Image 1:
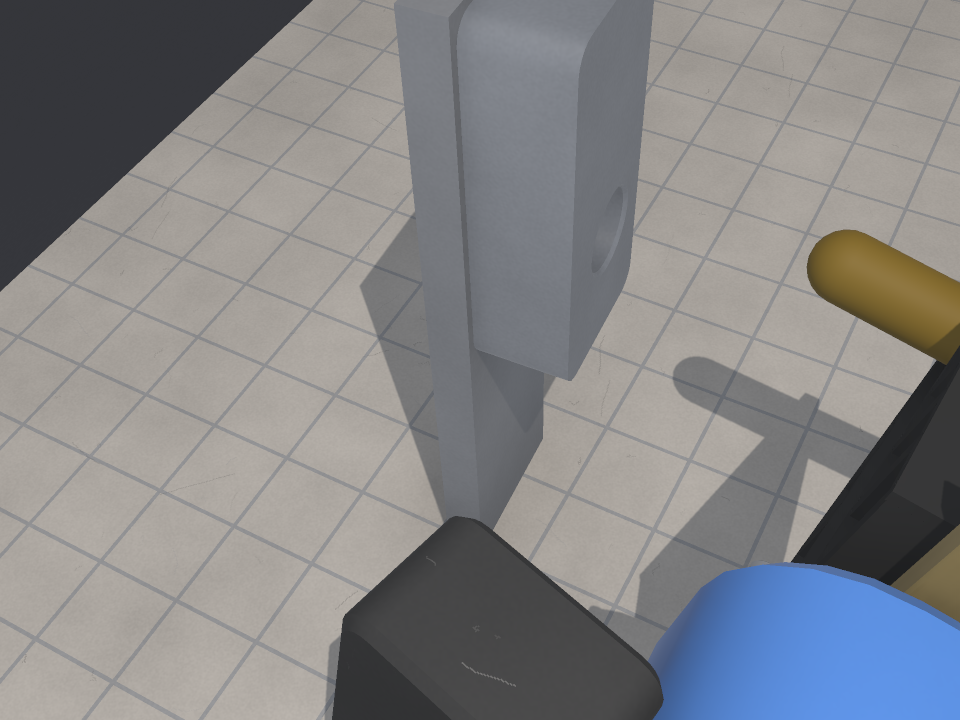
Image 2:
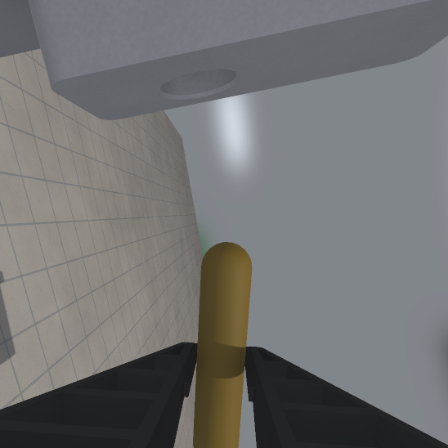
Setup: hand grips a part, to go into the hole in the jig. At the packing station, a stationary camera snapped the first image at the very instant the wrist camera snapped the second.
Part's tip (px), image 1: (812, 249)
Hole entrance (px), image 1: (610, 231)
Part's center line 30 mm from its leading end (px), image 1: (951, 323)
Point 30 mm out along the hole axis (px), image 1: (752, 273)
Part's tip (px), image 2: (228, 242)
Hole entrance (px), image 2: (199, 85)
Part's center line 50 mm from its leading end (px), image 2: (218, 399)
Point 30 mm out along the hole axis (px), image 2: (220, 214)
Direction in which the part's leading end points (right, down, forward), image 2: [0.05, -0.98, -0.21]
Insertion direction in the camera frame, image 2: [-0.17, -0.95, -0.26]
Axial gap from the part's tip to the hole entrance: 39 mm
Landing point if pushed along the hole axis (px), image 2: (204, 97)
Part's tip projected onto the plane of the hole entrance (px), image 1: (629, 196)

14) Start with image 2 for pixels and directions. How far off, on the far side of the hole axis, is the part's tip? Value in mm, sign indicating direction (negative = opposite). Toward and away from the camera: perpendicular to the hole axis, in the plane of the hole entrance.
11

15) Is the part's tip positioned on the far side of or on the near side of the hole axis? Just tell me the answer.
Far side

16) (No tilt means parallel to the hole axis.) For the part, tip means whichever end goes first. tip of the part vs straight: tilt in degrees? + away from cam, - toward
+3°

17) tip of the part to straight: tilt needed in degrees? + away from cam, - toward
-3°

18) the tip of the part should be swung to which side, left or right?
left

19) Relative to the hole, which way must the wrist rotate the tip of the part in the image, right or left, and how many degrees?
Left, 13 degrees
